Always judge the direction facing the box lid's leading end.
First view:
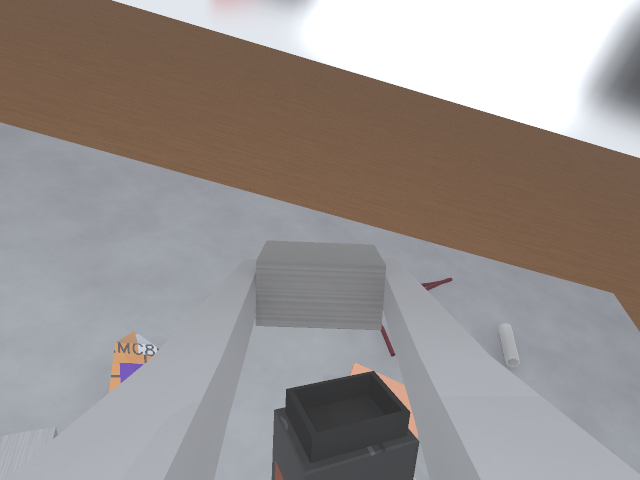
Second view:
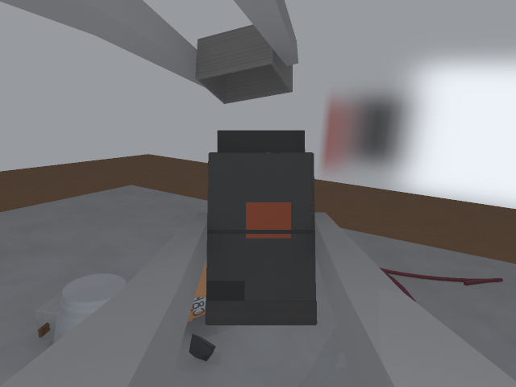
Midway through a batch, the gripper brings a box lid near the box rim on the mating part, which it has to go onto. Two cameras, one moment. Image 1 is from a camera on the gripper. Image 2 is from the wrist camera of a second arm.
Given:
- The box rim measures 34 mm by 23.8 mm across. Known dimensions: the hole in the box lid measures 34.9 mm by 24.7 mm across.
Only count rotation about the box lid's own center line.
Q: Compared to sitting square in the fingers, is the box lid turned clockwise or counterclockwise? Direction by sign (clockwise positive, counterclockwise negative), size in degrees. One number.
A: 0

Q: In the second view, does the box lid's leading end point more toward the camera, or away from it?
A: Toward

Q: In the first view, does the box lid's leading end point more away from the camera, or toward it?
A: Away
